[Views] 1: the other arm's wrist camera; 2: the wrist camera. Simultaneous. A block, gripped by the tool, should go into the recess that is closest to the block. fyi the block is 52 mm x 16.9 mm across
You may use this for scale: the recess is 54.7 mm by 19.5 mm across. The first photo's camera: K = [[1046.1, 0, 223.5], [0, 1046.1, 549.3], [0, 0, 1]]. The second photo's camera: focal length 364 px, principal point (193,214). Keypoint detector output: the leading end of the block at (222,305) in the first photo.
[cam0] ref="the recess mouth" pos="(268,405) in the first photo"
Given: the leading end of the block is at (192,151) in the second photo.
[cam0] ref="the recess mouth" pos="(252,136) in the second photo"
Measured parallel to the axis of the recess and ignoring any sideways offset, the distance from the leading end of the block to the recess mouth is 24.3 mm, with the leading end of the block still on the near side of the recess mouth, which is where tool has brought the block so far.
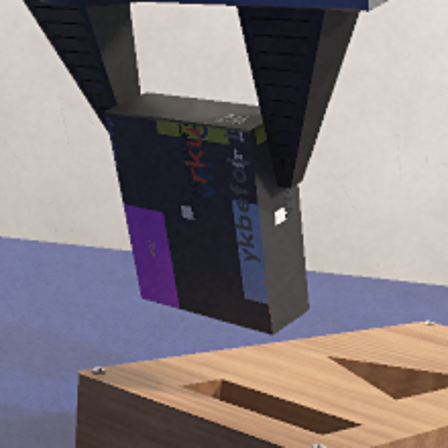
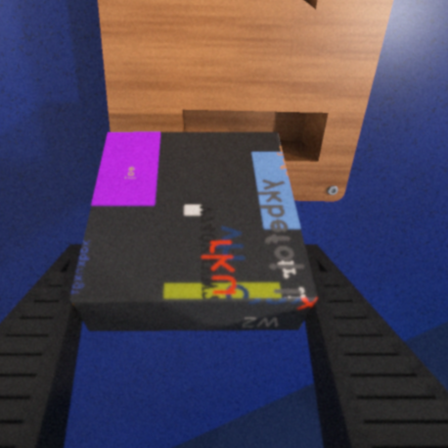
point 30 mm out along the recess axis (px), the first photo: (280,301)
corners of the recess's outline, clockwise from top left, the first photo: (178,386), (221,378), (363,424), (322,435)
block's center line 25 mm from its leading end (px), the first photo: (211,224)
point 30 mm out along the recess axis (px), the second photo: (266,166)
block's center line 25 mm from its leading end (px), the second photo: (193,211)
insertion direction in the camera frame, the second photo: [0.00, -0.50, 0.87]
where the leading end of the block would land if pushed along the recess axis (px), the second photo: (192,129)
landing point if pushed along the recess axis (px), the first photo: (214,384)
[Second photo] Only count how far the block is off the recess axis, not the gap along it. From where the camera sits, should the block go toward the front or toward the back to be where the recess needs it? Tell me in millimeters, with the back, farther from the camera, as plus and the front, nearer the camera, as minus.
+8.5 mm
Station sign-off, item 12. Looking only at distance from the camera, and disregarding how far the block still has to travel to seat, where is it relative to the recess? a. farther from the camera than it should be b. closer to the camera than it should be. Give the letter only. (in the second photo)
b
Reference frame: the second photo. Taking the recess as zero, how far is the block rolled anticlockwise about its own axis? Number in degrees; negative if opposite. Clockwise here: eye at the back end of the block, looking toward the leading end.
1
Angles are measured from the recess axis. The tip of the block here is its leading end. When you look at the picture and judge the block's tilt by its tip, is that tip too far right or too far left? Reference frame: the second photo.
The tip is too far right.
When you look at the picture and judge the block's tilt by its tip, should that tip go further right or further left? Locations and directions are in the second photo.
The tip should go further left.
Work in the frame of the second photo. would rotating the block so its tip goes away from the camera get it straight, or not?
yes
